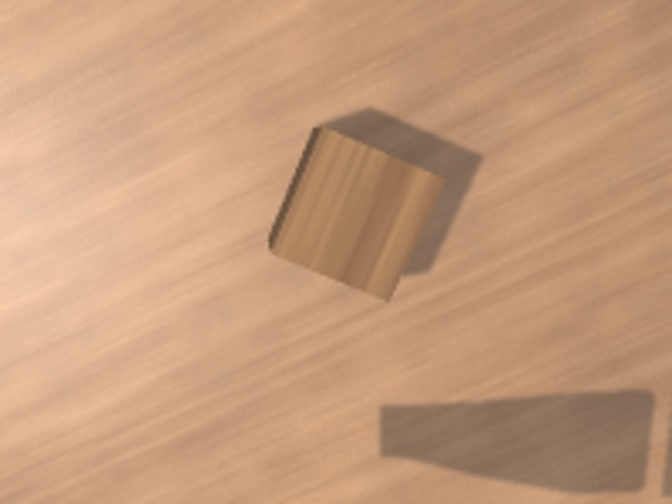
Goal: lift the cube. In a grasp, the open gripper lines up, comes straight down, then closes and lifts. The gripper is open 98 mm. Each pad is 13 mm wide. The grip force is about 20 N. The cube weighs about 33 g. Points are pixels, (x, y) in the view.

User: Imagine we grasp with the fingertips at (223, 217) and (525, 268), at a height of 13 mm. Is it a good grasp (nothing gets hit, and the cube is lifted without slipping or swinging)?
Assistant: Yes.
